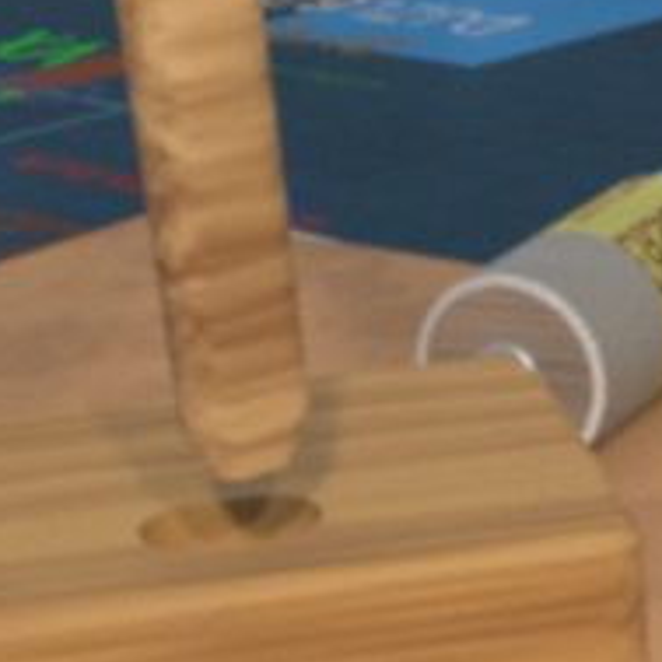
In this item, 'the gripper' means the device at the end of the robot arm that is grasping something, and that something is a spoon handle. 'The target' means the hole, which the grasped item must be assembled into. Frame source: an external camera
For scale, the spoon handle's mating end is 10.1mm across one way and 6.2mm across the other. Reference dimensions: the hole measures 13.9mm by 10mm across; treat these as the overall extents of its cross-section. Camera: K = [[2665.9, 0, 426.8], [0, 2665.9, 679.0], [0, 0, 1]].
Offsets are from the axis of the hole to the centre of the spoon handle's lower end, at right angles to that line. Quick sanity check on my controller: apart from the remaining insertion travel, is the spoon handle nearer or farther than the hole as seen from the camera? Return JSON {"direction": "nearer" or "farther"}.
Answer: {"direction": "nearer"}

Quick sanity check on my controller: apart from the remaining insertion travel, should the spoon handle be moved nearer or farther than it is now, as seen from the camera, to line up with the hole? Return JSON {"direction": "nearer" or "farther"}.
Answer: {"direction": "farther"}

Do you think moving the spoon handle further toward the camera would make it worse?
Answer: Yes

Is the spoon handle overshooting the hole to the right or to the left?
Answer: right

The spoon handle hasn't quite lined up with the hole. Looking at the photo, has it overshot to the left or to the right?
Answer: It has overshot to the right.

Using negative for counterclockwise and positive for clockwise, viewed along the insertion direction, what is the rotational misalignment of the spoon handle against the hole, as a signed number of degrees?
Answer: -27°

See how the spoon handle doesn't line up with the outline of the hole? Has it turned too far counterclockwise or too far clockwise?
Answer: counterclockwise

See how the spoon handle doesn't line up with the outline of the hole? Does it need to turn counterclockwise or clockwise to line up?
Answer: clockwise
